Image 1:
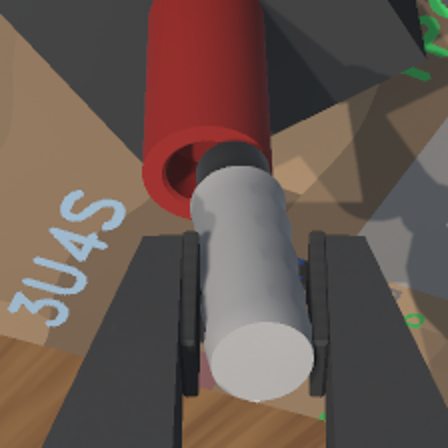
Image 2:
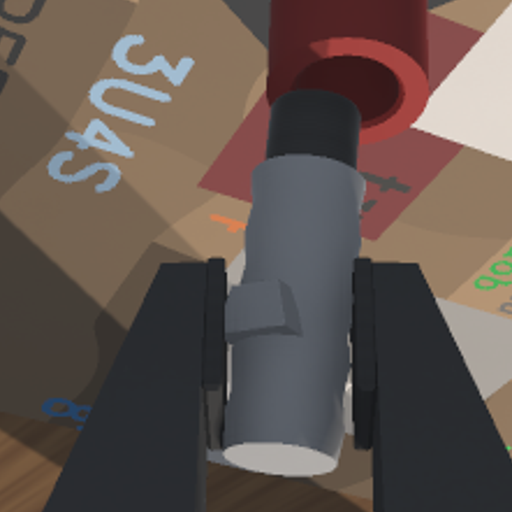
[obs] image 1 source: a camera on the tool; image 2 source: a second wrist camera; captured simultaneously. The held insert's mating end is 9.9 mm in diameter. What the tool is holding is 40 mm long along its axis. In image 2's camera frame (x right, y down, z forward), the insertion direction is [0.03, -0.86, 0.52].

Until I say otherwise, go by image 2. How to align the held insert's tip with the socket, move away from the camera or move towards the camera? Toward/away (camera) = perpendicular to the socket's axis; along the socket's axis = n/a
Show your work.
Image 2: tip at (315, 111), socket at (347, 94)
Image 1: tip at (232, 170), socket at (207, 175)
Let g be the gap along the axis, d the offset away from image 2's camera, and s the offset to the right in image 2
s ≈ -3.4 mm
In image 2 it looks 1.9 mm out along the axis: 0.76 g + 0.65 d + 0.01 s = 1.9
In image 1 it looks -0.6 mm out along the axis: 0.69 g - 0.73 d + 0.02 s = -0.6
Solving: g = 1.1 mm, d = 1.7 mm
So: towards

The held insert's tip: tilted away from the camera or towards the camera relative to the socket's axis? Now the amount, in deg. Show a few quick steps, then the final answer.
Tip at (315, 111)
30 mm back along its center line: (289, 370)
If it were straight, that would be at (309, 347)
The difference has a component of 28.1 px away from the camera
At about 5.06 px/mm, that's 28.1 / 5.06 = 5.6 mm
Its back end leans asin(5.6 / 30) = 11° that way, so its tip points towards the camera
So: 11 degrees towards

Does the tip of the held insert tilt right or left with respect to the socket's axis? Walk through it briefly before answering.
Tip at (315, 111)
30 mm back along its center line: (289, 370)
If it were straight, that would be at (309, 347)
The difference has a component of 21.0 px left
At about 9.92 px/mm, that's 21.0 / 9.92 = 2.1 mm
Its back end leans asin(2.1 / 30) = 4° that way, so its tip points right
So: right
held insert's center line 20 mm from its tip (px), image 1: (246, 258)
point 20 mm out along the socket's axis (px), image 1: (208, 285)
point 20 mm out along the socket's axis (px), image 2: (345, 246)
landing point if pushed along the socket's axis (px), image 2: (316, 103)
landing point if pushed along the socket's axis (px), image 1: (232, 165)
